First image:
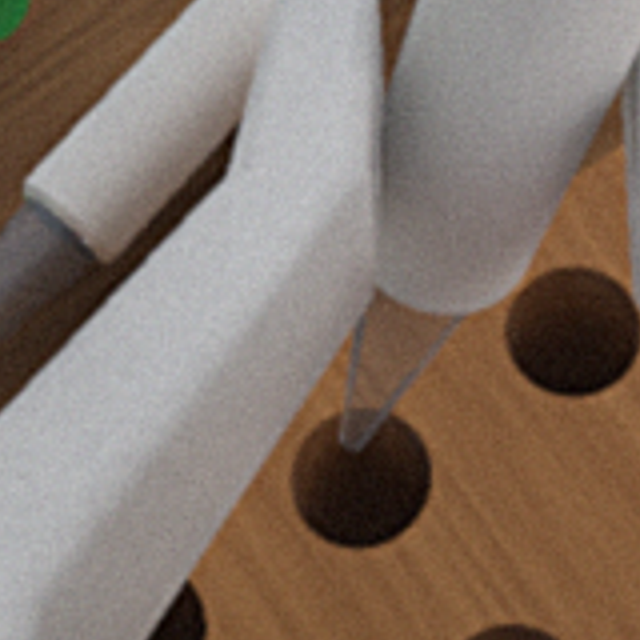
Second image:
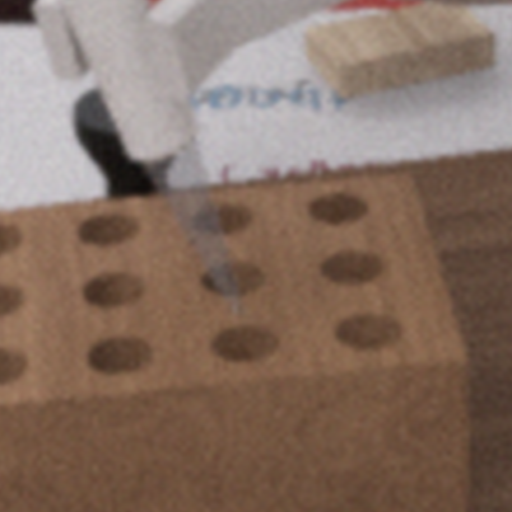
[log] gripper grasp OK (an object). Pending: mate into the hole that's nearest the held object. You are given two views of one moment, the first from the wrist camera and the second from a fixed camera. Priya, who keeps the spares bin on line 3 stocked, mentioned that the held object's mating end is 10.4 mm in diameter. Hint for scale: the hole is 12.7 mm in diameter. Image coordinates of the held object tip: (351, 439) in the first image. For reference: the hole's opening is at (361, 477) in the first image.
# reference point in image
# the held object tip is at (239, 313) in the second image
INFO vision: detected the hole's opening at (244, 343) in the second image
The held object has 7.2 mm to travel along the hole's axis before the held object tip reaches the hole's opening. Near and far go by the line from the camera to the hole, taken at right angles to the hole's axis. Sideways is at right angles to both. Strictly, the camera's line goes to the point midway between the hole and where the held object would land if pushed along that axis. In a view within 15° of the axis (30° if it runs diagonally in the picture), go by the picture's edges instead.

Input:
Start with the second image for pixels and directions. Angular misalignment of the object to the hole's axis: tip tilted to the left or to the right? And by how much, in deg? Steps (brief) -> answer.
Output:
Tip at (239, 313)
50 mm back along its center line: (134, 69)
If it were straight, that would be at (221, 57)
The difference has a component of 88.4 px to the left
At about 5.9 px/mm, that's 88.4 / 5.9 = 15.0 mm
Its top leans asin(15.0 / 50) = 17° that way, so its tip points to the right
Answer: right, 17°

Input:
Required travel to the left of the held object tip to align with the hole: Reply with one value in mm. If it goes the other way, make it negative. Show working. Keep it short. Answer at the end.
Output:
Tip at (239, 313), hole at (244, 343)
Gap along the axis ≈ 7.2 mm
Pushed straight in, it lands at (241, 346)
Its miss has a component of 3.2 px to the left
Scale that way ≈ 5.39 px/mm
Offset = 3.2 / 5.39 = 0.6 mm
Answer: -0.6

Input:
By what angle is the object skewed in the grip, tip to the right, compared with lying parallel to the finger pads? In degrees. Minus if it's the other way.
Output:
13

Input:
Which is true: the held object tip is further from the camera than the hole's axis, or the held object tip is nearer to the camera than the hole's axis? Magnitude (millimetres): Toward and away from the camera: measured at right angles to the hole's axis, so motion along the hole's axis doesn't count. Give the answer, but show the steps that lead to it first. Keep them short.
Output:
The second image: tip at (239, 313), hole at (244, 343)
The first image: tip at (351, 439), hole at (361, 477)
Let g be the gap along the axis, d the offset away from the second image's camera, and s the offset to the right in the second image
s ≈ -0.6 mm
In the second image it looks 5.5 mm out along the axis: 0.84 g + 0.54 d = 5.5
In the first image it looks 3.2 mm out along the axis: 0.3 g - 0.94 d - 0.14 s = 3.2
Solving: g = 7.2 mm, d = -1.0 mm
Answer: nearer, 1.0 mm

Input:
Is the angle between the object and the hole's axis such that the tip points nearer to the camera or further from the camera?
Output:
nearer
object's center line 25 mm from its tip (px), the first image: (408, 304)
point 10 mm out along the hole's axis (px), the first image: (347, 443)
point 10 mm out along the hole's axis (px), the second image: (241, 296)
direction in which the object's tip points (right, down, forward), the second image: [0.33, 0.75, 0.58]
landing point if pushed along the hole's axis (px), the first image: (361, 464)
